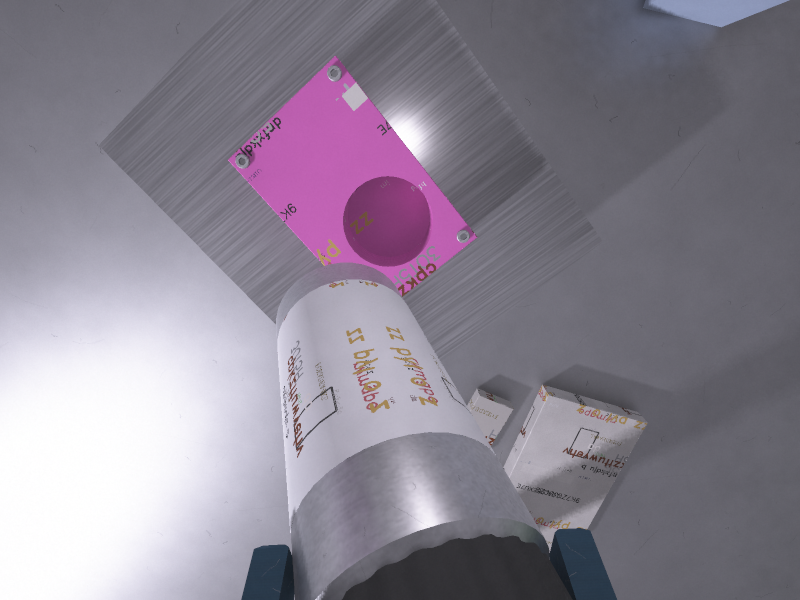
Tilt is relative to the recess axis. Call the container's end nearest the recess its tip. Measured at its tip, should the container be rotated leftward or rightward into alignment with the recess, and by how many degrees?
Rightward, 15°
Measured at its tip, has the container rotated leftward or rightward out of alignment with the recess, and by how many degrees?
Leftward, 15°
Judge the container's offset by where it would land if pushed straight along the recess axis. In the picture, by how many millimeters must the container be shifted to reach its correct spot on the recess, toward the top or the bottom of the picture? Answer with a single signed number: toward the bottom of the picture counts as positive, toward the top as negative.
-21.7 mm
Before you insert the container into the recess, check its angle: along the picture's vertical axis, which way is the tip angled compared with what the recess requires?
Up
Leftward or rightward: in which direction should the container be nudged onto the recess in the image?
Rightward
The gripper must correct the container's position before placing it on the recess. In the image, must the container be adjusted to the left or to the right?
To the right
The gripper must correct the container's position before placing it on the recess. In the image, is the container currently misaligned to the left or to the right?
To the left
